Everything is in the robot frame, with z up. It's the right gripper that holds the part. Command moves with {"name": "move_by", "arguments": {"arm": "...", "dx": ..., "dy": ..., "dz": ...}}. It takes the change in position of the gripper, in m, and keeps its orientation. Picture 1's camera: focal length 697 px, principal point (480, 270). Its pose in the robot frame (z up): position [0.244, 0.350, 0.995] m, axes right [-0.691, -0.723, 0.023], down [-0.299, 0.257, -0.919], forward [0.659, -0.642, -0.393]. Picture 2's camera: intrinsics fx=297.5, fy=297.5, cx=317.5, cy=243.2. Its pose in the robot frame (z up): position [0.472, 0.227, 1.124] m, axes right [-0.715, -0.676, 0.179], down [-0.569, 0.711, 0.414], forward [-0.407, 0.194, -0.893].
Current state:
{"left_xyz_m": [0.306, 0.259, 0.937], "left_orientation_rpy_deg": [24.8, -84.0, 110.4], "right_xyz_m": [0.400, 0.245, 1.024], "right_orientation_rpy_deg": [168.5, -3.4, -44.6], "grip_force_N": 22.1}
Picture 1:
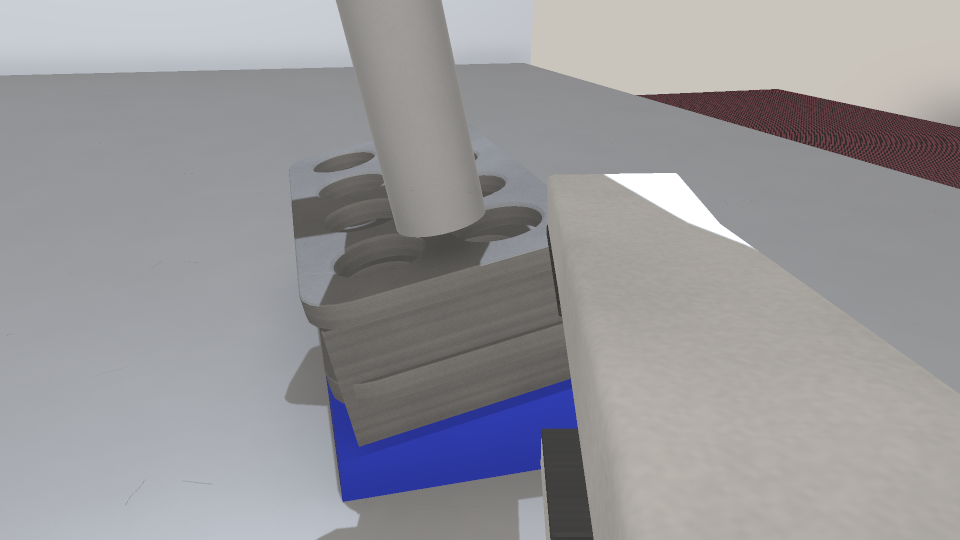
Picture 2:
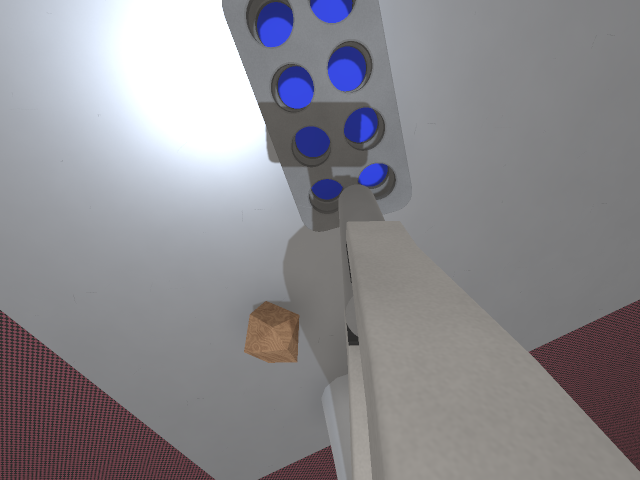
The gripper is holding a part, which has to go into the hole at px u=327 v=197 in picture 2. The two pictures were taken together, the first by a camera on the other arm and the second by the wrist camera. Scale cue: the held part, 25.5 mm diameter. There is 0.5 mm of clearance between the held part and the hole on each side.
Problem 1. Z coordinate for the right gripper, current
1.024
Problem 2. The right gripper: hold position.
{"name": "move_by", "arguments": {"arm": "right", "dx": 0.000, "dy": 0.000, "dz": 0.000}}
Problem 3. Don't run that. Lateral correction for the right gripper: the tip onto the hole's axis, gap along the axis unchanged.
{"name": "move_by", "arguments": {"arm": "right", "dx": 0.015, "dy": 0.013, "dz": -0.004}}
